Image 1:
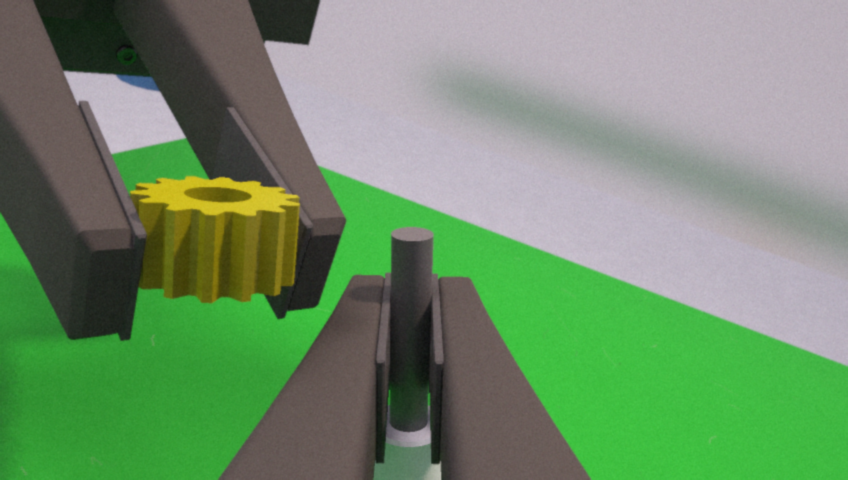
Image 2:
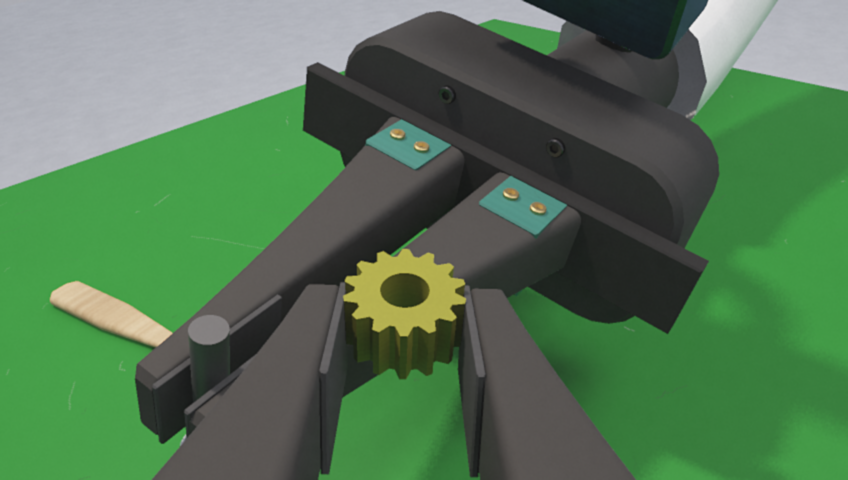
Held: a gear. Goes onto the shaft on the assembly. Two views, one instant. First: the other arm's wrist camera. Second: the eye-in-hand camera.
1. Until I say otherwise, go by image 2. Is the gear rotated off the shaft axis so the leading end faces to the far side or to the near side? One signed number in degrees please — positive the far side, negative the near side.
0
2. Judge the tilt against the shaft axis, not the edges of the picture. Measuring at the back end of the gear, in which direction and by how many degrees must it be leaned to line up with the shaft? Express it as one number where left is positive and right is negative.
-7°
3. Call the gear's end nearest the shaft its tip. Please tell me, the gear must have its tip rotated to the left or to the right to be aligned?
To the left.
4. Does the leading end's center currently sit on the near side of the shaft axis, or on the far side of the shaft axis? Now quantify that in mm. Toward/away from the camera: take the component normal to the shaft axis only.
Far side, 1 mm
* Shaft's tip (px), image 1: (412, 233)
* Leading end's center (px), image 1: (214, 274)
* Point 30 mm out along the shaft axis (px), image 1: (416, 41)
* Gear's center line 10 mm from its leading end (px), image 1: (217, 200)
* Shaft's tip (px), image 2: (208, 329)
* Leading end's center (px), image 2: (403, 333)
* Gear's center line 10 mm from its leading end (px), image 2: (404, 293)
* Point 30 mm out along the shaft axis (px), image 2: (203, 191)
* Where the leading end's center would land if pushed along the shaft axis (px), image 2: (402, 338)
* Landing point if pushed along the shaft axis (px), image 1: (215, 284)
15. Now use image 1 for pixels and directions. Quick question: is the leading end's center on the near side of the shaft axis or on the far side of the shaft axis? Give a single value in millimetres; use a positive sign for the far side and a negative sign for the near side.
-18
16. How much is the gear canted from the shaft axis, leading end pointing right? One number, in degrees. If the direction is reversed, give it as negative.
-6
